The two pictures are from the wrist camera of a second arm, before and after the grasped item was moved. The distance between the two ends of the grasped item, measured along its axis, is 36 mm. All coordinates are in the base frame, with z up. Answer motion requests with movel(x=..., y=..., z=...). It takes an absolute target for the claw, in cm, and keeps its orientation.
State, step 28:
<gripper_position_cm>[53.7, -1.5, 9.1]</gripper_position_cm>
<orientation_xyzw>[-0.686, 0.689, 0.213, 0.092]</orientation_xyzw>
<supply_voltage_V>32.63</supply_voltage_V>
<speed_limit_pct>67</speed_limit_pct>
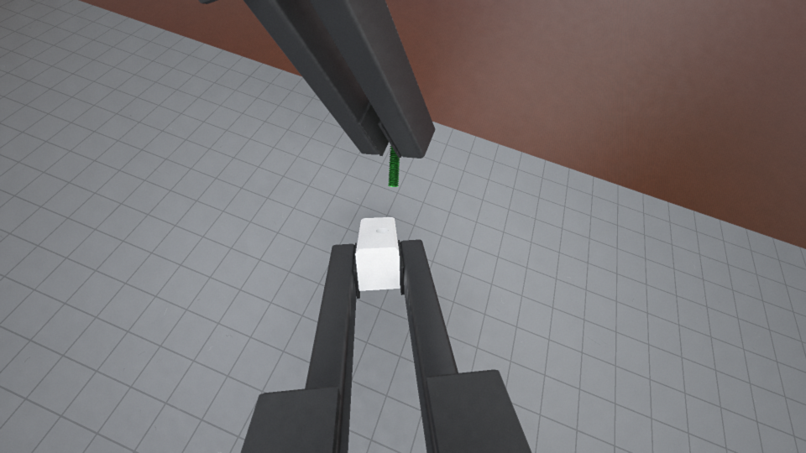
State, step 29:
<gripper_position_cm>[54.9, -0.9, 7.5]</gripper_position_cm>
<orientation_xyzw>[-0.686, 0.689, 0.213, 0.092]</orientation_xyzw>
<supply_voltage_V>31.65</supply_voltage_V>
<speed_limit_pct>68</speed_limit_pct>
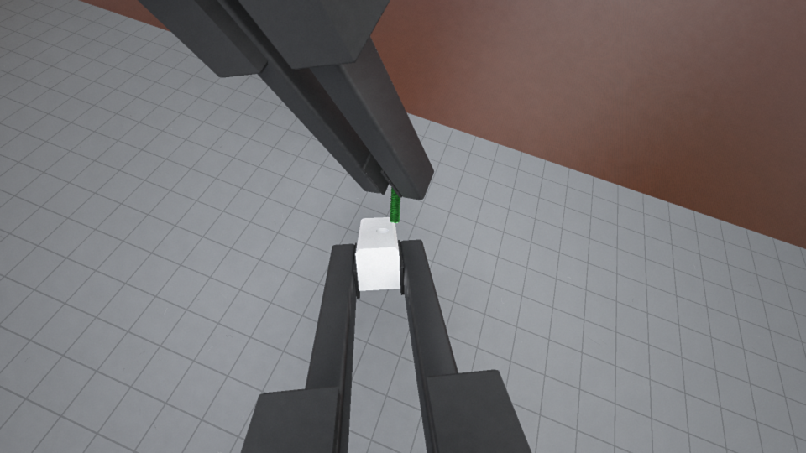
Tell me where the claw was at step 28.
[53.7, -1.5, 9.1]

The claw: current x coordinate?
54.9

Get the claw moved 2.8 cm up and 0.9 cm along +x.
movel(x=55.8, y=-0.9, z=10.3)
